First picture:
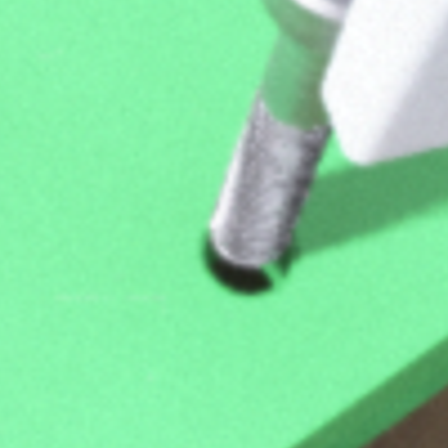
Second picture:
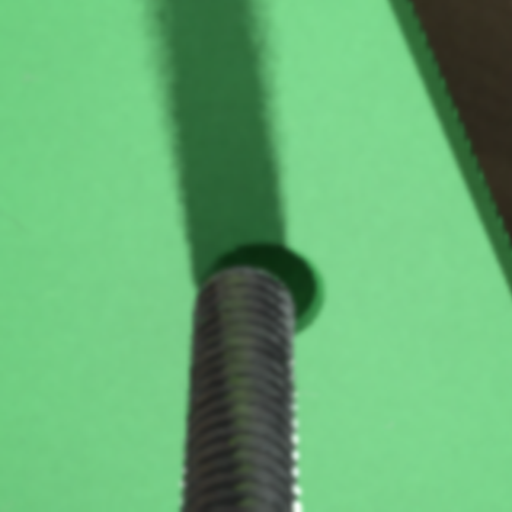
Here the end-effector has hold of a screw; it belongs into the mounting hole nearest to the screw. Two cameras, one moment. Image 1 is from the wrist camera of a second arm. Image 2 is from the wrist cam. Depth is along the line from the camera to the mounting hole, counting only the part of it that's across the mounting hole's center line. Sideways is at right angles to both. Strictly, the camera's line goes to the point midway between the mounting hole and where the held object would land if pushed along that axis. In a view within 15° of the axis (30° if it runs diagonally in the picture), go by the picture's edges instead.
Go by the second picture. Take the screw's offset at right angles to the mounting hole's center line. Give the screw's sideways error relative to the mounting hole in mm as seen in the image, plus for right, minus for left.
-1.1 mm
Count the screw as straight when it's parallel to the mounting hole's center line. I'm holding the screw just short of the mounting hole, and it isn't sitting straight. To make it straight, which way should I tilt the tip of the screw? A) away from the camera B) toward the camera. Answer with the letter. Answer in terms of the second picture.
B
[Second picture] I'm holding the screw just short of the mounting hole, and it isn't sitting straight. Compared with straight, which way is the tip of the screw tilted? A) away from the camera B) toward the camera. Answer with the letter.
A
